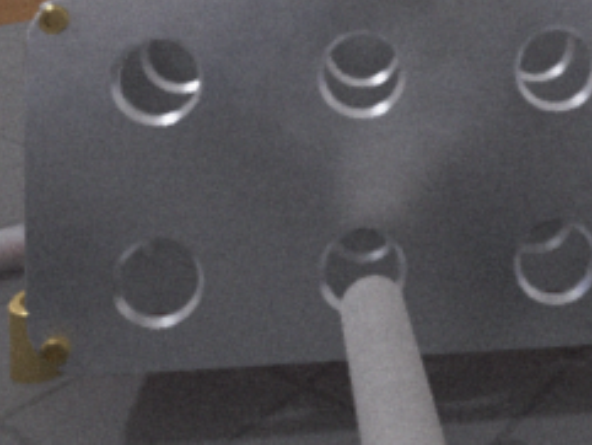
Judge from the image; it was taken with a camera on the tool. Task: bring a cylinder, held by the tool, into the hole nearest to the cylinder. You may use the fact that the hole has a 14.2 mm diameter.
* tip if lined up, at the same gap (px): (361, 305)
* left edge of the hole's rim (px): (323, 273)
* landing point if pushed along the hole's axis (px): (371, 272)
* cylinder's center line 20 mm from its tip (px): (388, 378)
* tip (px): (371, 306)
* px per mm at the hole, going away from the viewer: 5.3

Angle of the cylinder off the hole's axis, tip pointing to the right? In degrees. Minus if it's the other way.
-6.9

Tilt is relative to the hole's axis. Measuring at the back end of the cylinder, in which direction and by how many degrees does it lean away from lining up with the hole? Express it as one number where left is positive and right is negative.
-6.9°
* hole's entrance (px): (362, 271)
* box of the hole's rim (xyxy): [324, 234, 399, 309]
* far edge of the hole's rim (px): (362, 309)
